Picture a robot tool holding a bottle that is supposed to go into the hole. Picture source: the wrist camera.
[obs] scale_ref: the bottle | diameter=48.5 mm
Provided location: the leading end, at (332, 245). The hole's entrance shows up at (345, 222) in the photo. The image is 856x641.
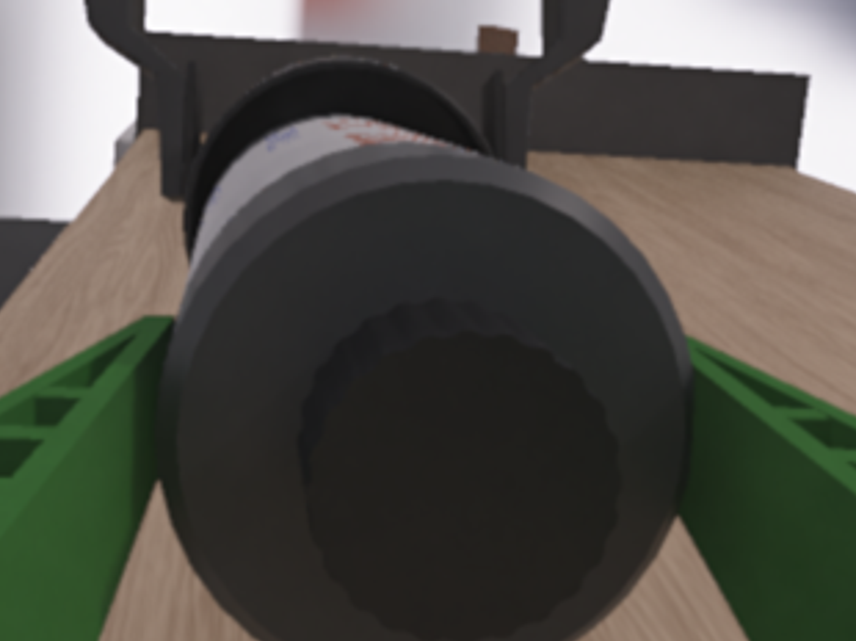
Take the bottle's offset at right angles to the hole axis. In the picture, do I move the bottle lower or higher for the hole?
Move it higher in the picture.
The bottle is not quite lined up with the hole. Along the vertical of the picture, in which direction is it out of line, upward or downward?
Downward
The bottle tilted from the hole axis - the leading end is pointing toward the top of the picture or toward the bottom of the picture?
down
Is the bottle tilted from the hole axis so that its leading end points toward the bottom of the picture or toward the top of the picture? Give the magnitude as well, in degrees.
2 deg down
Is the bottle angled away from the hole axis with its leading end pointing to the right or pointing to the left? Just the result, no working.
left
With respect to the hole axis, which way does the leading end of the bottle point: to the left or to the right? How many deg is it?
4 deg left
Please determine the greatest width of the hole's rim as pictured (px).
308
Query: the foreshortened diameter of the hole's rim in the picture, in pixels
302
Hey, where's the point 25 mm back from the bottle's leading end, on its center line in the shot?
(345, 269)
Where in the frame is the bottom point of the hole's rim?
(345, 372)
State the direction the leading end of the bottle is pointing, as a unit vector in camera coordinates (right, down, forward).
[-0.10, -0.07, 0.99]
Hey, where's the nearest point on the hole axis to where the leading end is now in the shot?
(345, 224)
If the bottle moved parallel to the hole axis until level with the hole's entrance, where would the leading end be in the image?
(332, 243)
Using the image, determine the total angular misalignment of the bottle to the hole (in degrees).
5
